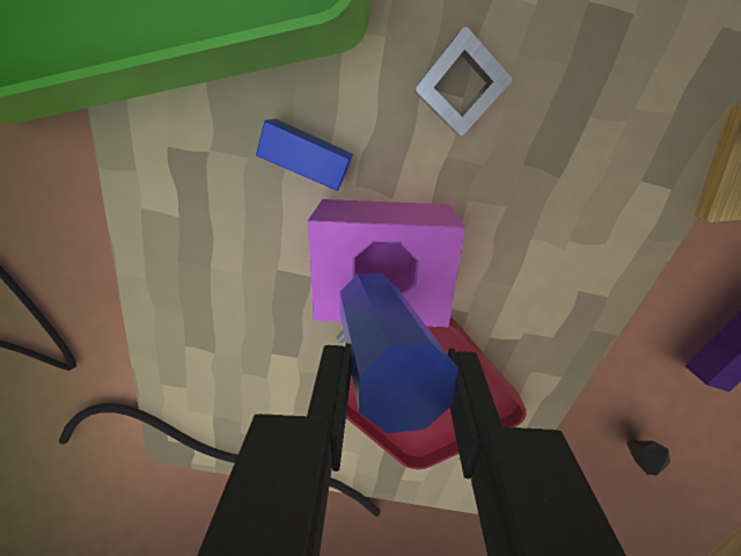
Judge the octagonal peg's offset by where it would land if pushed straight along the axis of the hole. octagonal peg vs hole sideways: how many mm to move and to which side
7 mm, right

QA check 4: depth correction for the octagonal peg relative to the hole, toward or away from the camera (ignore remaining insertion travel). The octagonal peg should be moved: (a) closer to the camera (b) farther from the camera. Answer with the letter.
a

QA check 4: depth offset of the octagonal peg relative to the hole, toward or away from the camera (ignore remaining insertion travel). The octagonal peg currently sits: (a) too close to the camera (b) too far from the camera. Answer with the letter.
b

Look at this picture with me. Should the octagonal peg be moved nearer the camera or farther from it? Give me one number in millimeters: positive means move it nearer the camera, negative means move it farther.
+12 mm

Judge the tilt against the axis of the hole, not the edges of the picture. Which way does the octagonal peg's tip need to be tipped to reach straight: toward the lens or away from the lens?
Toward the lens, by 10°.

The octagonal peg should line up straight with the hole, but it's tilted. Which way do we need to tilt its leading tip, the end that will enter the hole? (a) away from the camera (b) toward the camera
b

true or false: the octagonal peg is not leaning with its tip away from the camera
false

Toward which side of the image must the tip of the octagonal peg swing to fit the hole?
Right

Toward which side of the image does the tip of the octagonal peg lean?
Left

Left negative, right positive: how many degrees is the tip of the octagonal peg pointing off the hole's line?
-11°
